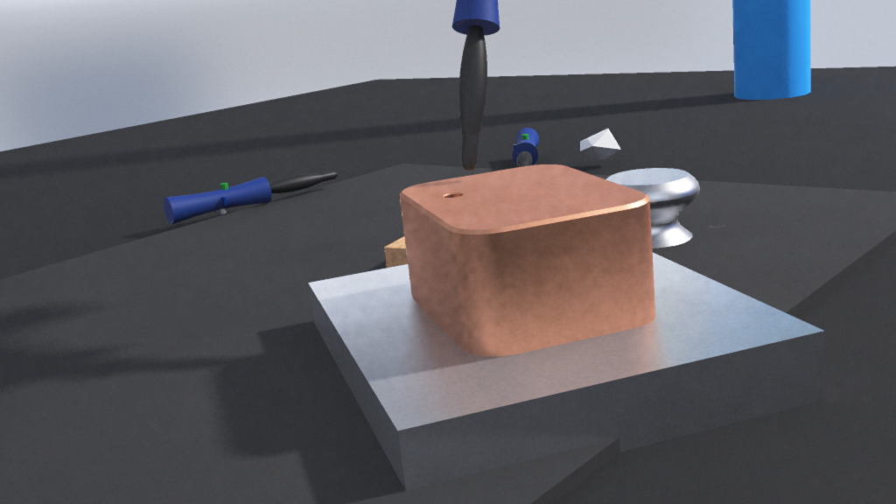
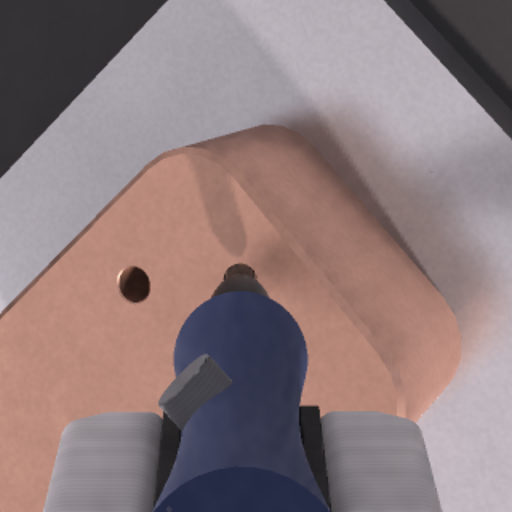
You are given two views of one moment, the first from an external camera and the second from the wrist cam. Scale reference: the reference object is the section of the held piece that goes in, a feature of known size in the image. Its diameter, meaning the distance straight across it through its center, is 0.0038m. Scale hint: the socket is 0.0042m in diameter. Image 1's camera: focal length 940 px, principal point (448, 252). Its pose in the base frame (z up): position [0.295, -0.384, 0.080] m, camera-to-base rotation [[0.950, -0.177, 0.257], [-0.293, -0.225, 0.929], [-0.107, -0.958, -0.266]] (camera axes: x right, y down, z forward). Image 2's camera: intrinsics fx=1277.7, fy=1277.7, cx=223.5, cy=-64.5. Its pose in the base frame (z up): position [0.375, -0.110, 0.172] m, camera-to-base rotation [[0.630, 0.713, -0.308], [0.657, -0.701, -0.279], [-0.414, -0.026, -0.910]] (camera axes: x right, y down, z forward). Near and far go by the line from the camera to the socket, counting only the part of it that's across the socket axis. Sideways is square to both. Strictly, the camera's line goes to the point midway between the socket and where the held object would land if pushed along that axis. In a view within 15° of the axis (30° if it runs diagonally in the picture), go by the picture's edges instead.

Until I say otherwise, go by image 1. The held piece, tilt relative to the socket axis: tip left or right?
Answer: left

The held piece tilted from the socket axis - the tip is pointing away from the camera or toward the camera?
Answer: toward

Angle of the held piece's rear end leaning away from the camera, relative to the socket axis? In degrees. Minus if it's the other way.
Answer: 22

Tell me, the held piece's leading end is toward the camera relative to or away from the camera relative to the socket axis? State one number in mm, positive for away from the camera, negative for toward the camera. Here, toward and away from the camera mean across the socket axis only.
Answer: 14.8

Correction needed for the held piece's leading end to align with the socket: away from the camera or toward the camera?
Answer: toward
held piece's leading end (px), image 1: (469, 169)
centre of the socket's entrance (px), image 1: (452, 195)
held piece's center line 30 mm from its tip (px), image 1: (475, 46)
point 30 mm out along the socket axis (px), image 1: (438, 58)
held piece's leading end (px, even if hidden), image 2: (240, 277)
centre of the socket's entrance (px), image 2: (133, 284)
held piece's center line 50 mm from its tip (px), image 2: (241, 414)
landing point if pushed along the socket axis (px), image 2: (249, 272)
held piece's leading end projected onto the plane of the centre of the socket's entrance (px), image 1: (470, 180)
